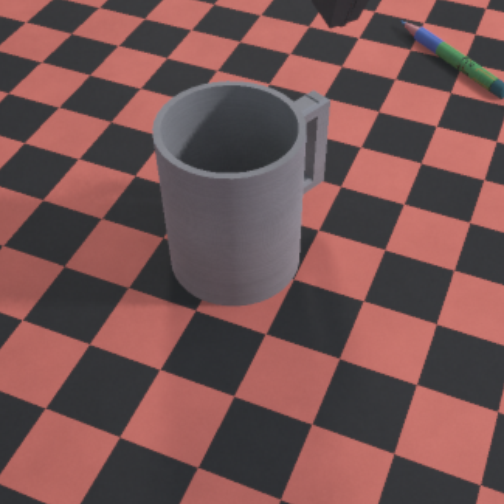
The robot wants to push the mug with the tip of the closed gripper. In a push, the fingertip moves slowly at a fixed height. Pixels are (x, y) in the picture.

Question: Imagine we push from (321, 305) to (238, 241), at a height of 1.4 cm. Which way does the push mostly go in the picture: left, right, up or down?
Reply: left

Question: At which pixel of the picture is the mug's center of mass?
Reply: (242, 199)

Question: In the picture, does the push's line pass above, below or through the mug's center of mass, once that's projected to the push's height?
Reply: Below it

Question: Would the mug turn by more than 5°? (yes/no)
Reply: yes
